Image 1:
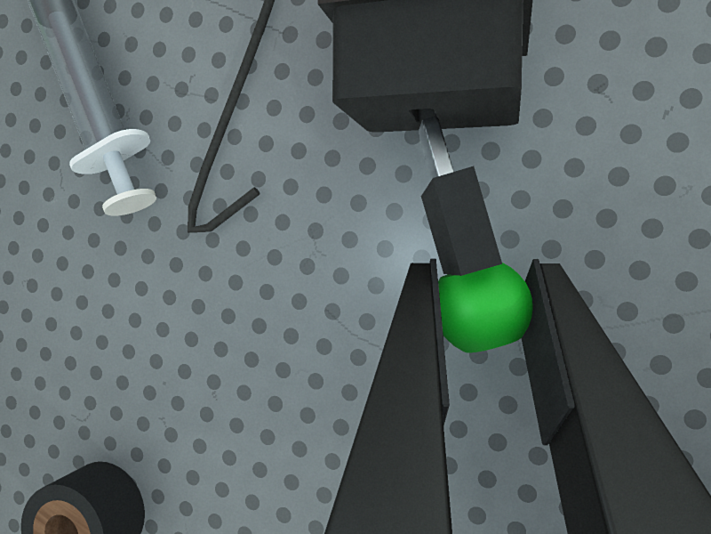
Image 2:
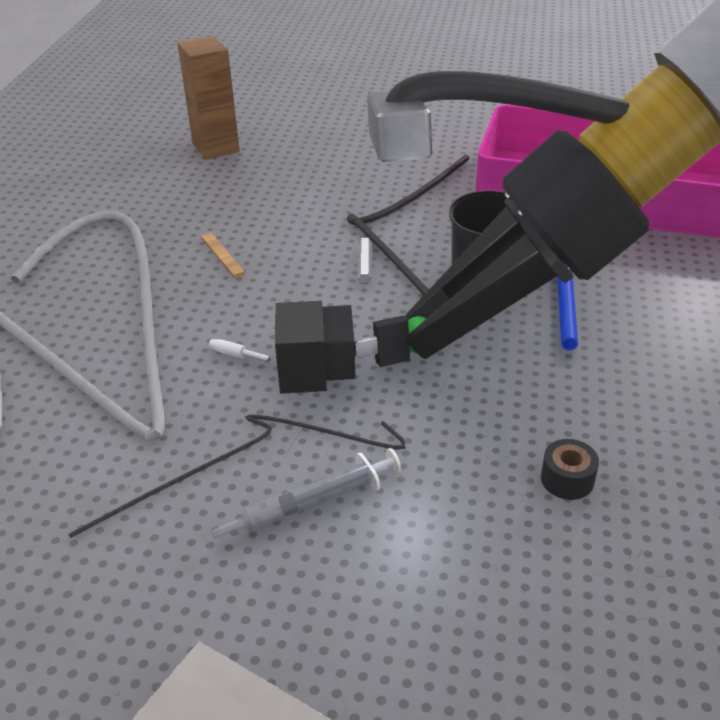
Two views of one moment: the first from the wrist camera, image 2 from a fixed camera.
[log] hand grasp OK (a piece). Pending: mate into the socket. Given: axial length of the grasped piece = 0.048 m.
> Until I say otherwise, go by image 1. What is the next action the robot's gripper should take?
Tilt the piece's tail end 17° to the left, pivoting on its tip. Roll it 14° anticlockwise, as seen from its tail end. Shift the piece 2.4 mm toward the viewer. Then slide it straight in.
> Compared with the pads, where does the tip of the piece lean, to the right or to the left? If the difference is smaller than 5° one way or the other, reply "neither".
Left
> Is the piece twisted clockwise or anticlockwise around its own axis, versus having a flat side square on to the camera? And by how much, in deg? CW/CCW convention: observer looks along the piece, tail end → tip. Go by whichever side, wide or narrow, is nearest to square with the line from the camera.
Clockwise, 9°
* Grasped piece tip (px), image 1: (426, 123)
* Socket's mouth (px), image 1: (424, 116)
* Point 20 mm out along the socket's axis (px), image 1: (423, 212)
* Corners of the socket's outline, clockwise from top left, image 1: (408, 109), (431, 108), (439, 121), (418, 122)
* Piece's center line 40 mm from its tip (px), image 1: (479, 304)
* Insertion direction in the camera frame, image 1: [0.01, -1.00, -0.04]
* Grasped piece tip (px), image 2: (355, 349)
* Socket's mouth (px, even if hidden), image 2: (353, 346)
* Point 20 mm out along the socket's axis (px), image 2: (388, 344)
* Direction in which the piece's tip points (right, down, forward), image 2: [-0.94, 0.21, -0.28]
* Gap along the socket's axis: 1.0 mm
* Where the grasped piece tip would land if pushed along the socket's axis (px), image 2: (353, 349)
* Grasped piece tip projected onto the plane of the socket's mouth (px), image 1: (427, 118)
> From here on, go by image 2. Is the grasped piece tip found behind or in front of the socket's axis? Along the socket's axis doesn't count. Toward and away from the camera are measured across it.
Behind
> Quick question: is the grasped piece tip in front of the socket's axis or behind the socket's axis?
Behind
